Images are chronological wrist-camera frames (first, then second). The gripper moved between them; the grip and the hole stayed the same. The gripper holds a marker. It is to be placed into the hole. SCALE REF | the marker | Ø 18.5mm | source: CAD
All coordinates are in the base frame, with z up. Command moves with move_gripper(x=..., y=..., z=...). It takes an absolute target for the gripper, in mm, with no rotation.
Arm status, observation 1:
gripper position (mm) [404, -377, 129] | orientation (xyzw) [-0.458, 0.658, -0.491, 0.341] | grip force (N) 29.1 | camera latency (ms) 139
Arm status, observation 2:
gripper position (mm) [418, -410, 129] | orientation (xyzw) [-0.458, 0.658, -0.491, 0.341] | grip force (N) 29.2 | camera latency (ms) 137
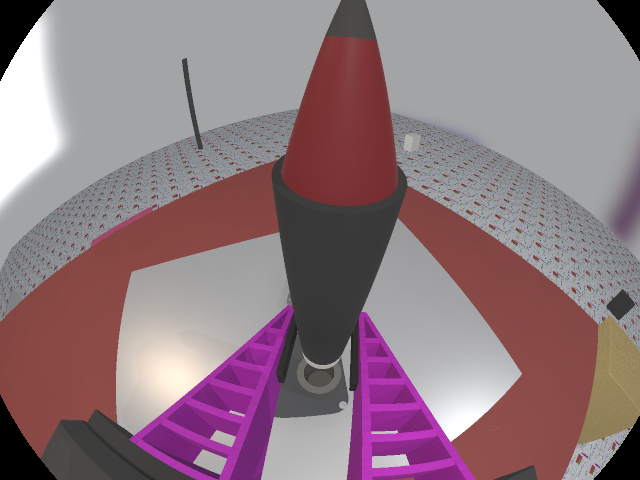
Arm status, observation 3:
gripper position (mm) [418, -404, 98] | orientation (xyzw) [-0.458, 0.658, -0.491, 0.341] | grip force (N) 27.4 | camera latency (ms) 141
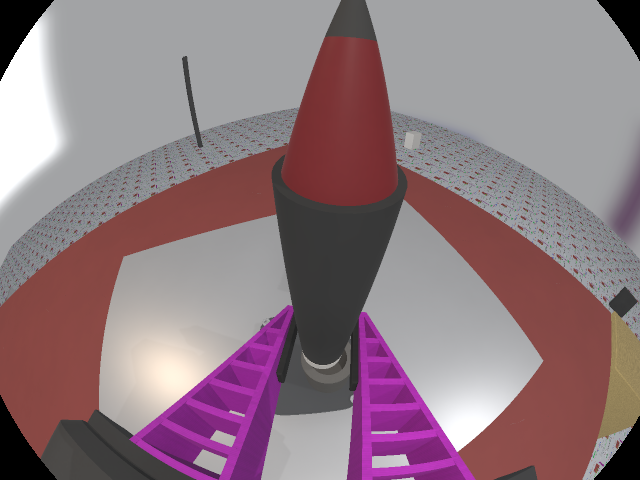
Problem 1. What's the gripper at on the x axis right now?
418 mm

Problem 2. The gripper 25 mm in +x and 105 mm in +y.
move_gripper(x=443, y=-299, z=98)

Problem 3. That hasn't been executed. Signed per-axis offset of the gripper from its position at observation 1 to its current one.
[14, -27, -31]
